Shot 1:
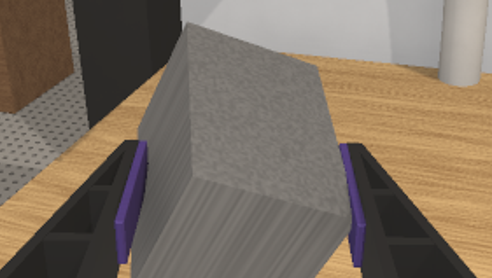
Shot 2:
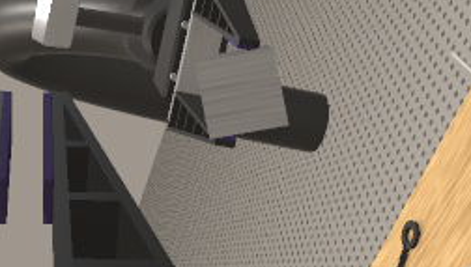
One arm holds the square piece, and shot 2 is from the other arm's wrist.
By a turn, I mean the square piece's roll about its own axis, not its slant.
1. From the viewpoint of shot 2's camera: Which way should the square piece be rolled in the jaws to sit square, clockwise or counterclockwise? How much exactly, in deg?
24° clockwise

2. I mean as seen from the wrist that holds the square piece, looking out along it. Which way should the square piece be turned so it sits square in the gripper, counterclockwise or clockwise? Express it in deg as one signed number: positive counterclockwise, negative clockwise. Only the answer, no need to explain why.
24

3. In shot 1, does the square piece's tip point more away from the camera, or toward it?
Away
